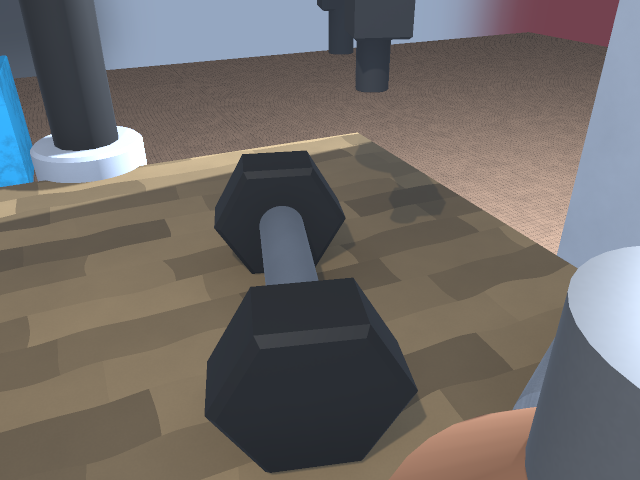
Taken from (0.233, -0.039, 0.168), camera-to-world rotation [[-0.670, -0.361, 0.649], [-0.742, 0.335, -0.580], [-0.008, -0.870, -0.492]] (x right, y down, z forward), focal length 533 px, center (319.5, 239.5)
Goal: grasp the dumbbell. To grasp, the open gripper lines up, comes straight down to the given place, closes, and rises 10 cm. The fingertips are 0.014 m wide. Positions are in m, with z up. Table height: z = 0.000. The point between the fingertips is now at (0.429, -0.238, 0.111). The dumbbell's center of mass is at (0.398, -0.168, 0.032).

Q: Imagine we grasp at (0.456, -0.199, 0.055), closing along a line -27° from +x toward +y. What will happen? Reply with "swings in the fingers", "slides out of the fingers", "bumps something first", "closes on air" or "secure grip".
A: slides out of the fingers
